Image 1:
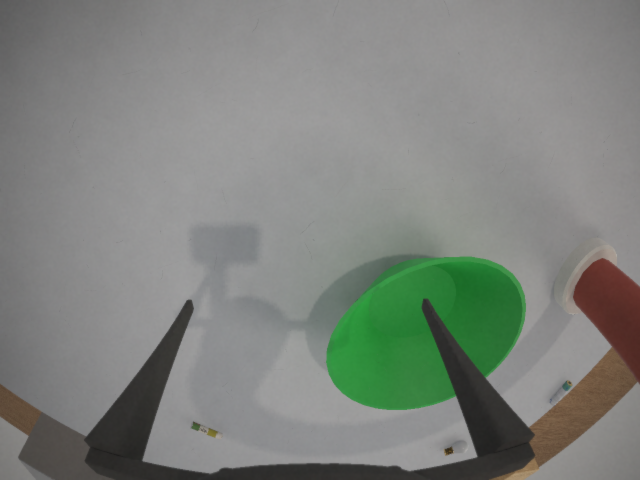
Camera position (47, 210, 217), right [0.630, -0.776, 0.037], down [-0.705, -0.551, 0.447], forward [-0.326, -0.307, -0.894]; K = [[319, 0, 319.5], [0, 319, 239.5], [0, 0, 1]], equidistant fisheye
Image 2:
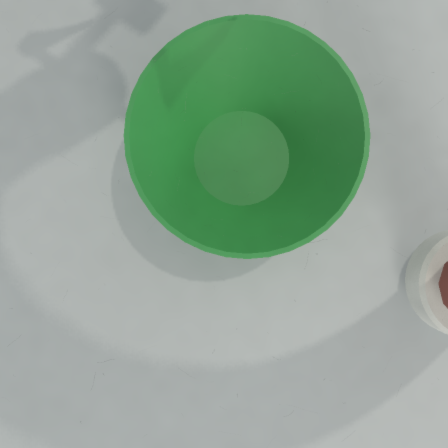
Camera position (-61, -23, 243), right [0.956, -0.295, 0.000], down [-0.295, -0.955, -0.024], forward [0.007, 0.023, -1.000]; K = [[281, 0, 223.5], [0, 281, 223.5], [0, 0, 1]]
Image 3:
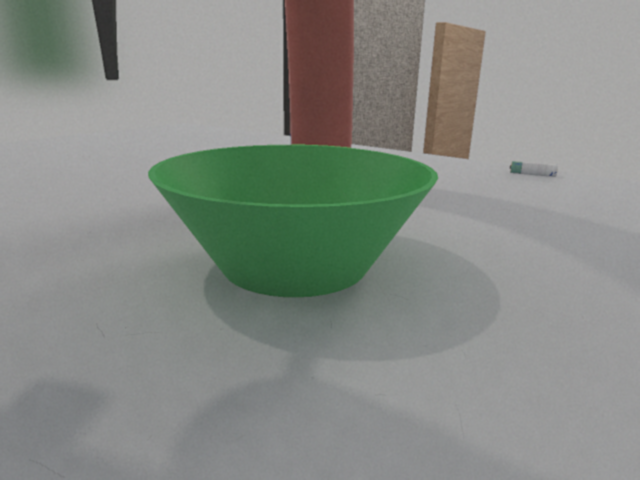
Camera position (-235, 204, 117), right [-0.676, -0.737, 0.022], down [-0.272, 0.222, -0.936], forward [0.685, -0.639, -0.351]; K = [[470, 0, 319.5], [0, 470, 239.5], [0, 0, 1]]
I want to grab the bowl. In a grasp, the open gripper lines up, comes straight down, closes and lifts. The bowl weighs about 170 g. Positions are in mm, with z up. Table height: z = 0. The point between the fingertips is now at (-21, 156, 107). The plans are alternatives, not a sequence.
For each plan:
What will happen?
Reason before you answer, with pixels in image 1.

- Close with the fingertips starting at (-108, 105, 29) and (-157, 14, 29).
Open fingertips: (291, 341) and (336, 405)
Their height above the table: 29 mm
Way in: clear.
Between the pads: nothing. They close 21 mm to the side of it.
Answer: The fingers miss it, and close on air.

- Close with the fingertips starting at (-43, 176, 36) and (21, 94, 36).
Open fingertips: (262, 242) and (420, 242)
Their height above the table: 36 mm
Way in: a finger hits the bowl at (433, 264).
Answer: A finger hits the bowl on the way in.
